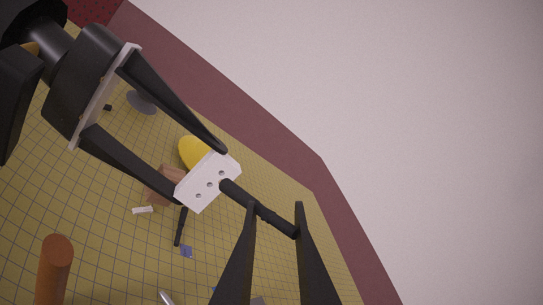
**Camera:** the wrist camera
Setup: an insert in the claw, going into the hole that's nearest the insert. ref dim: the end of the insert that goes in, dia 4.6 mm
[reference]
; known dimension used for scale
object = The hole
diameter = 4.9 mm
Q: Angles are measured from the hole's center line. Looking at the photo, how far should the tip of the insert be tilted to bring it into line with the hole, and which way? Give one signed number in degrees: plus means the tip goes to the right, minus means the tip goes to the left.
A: 29°
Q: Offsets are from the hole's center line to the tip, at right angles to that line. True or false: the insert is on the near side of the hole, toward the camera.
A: True
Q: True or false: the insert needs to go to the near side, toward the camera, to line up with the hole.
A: False
